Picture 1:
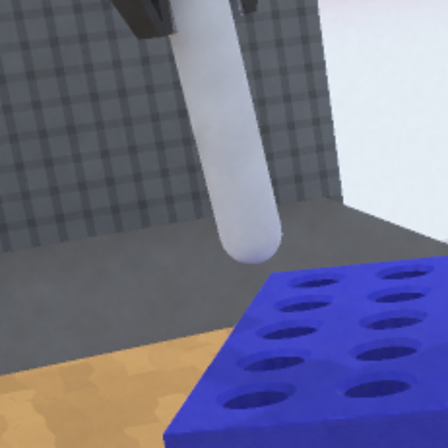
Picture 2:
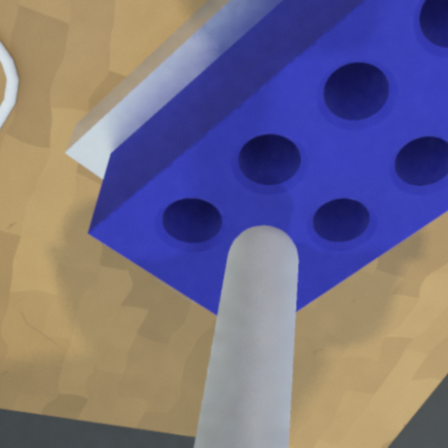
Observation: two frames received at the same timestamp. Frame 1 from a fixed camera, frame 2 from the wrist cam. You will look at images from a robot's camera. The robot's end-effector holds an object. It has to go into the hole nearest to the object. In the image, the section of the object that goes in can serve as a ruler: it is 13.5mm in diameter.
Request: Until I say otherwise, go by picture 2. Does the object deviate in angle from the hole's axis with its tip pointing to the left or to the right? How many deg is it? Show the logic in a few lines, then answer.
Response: Tip at (265, 237)
30 mm back along its center line: (251, 359)
If it were straight, that would be at (269, 360)
The difference has a component of 17.9 px to the left
At about 6.15 px/mm, that's 17.9 / 6.15 = 2.9 mm
Its rear end leans asin(2.9 / 30) = 6° that way, so its tip points to the right
So: Right, 6 degrees
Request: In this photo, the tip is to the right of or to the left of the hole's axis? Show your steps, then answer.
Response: Tip at (265, 237), hole at (269, 164)
Gap along the axis ≈ 23.1 mm
Pushed straight in, it lands at (263, 169)
Its miss has a component of 6.4 px to the left
Scale that way ≈ 4.44 px/mm
Offset = 6.4 / 4.44 = 1.4 mm
So: Left
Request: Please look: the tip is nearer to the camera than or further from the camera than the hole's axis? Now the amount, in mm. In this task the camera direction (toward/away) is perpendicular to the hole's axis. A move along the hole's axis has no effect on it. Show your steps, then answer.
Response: Picture 2: tip at (265, 237), hole at (269, 164)
Picture 1: tip at (257, 261), hole at (274, 359)
Let g be the gap along the axis, d the offset away from picture 2's camera, and s the offset to the right in picture 2
s ≈ -1.5 mm
In picture 2 it looks 14.5 mm out along the axis: 0.58 g + 0.81 d + 0.01 s = 14.5
In picture 1 it looks 21.7 mm out along the axis: 0.96 g - 0.22 d + 0.16 s = 21.7
Solving: g = 23.2 mm, d = 1.3 mm
So: Further, 1.3 mm
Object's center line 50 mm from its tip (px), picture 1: (201, 29)
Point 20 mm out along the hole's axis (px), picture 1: (261, 273)
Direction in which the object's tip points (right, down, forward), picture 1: [0.18, 0.90, 0.39]
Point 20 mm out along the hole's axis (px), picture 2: (272, 222)
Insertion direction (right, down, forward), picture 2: [-0.10, -0.61, 0.79]
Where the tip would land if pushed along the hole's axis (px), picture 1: (273, 361)
